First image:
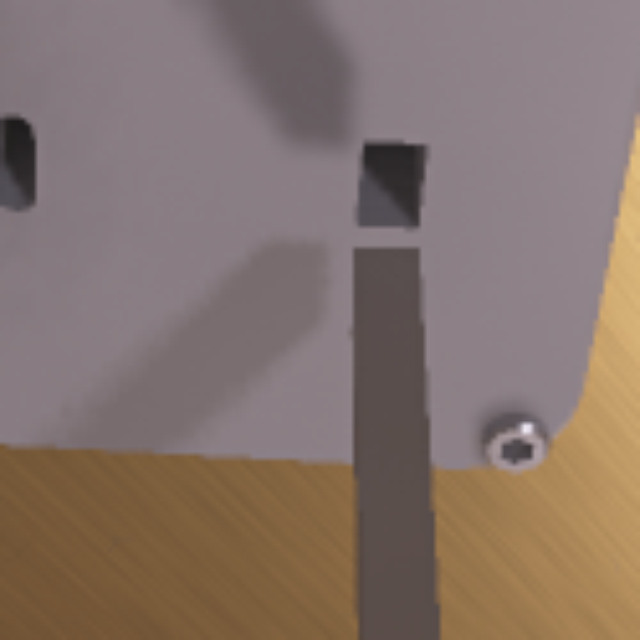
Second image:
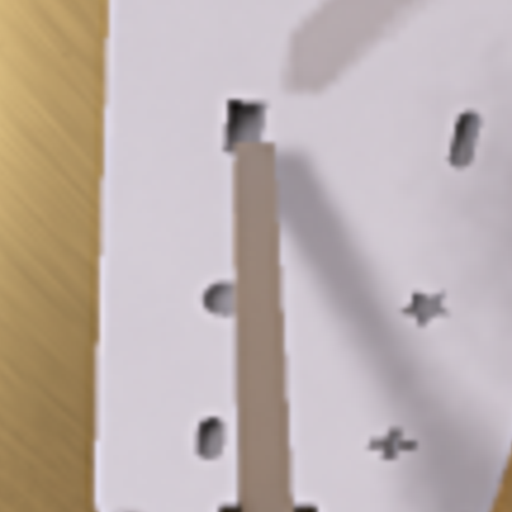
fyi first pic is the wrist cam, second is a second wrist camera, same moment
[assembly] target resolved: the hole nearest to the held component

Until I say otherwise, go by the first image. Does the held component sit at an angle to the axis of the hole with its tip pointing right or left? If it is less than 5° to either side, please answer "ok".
ok

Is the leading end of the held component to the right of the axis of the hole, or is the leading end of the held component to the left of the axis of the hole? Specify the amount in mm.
0.6 mm left

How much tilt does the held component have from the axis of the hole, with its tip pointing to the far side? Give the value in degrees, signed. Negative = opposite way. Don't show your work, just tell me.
2.3

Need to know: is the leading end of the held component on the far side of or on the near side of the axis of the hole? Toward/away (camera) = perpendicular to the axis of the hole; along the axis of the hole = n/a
far side

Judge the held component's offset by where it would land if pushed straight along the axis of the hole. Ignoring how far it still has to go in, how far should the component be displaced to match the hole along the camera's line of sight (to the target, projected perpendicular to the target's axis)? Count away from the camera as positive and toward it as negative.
-1.4 mm

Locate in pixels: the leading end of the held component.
(385, 290)

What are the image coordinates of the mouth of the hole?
(391, 185)

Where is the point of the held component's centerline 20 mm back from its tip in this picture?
(391, 465)

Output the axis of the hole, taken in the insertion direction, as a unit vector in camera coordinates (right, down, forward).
[0.02, -0.70, 0.71]

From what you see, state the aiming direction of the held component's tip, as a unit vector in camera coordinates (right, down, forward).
[0.00, -0.67, 0.74]

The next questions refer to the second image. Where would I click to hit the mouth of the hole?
(245, 127)

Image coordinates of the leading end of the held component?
(252, 168)

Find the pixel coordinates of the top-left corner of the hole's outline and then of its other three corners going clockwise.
(228, 99), (267, 102), (261, 154), (223, 152)

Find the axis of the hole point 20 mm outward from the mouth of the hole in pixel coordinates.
(250, 218)

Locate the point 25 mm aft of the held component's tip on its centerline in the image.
(257, 303)

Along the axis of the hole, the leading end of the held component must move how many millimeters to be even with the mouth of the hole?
11.4 mm

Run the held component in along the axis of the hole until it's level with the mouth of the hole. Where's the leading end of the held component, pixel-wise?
(249, 119)

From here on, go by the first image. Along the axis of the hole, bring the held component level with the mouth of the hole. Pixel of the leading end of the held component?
(384, 199)
